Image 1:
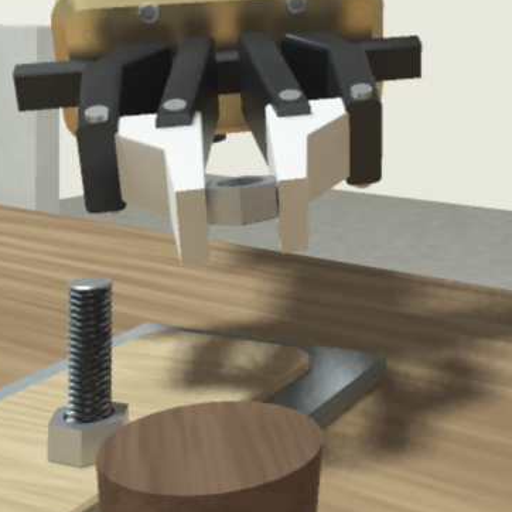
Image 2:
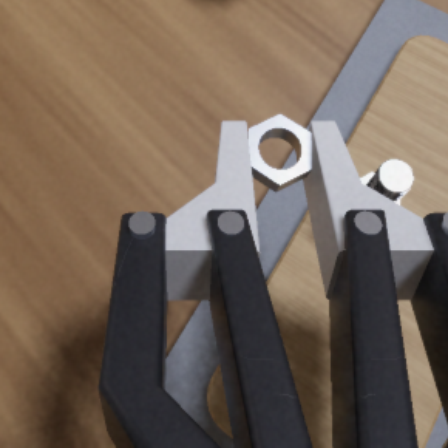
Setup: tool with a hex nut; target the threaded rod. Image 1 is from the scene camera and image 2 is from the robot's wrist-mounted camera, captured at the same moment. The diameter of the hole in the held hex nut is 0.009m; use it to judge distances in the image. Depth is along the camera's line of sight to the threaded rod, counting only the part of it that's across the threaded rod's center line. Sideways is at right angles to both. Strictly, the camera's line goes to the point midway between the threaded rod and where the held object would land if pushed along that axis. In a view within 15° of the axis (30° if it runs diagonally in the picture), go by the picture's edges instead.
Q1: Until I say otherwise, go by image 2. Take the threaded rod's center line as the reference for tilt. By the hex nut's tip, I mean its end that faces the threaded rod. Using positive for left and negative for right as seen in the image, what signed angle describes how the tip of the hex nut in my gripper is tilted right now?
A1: 3.6°

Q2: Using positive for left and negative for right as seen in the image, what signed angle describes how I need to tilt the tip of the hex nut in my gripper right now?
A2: -3.6°

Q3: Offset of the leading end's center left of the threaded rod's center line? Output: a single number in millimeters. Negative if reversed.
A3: 23.8

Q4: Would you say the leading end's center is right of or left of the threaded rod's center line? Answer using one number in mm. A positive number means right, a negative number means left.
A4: -23.8
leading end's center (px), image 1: (243, 217)
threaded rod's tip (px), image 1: (90, 281)
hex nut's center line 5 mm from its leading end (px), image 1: (241, 191)
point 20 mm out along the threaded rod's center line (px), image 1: (91, 172)
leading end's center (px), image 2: (275, 158)
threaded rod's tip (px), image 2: (396, 175)
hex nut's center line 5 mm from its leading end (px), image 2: (279, 151)
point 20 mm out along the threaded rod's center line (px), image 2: (419, 148)
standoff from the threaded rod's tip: 10.9 mm
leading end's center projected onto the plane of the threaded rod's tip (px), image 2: (273, 171)
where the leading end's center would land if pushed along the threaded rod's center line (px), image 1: (243, 275)
